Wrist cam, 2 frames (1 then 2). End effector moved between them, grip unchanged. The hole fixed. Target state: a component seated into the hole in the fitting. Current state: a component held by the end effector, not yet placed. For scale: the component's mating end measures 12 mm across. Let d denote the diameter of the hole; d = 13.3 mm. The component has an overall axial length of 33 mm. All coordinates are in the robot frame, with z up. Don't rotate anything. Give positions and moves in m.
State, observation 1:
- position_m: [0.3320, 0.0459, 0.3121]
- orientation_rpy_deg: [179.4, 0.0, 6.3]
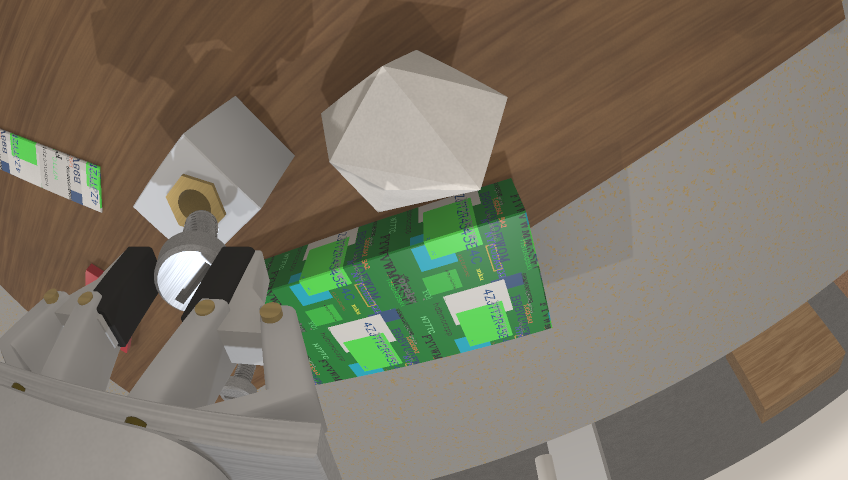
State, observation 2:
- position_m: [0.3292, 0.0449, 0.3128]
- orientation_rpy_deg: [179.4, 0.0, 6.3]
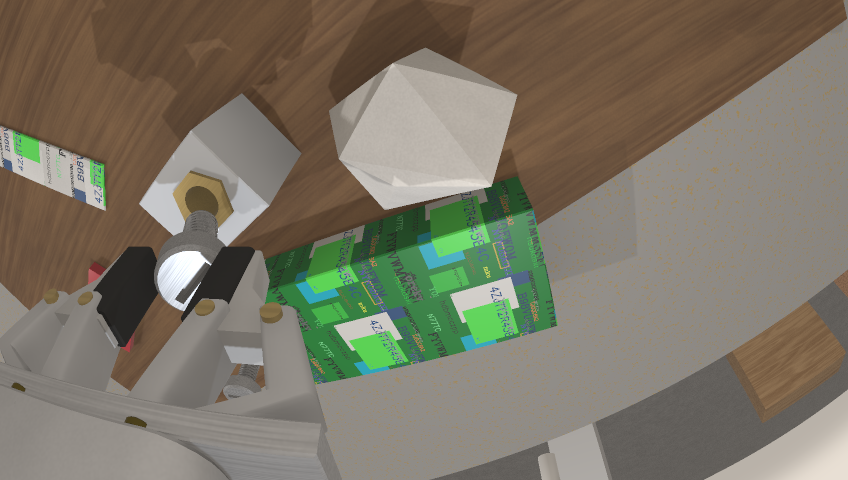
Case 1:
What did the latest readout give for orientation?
[179.4, 0.0, 6.3]
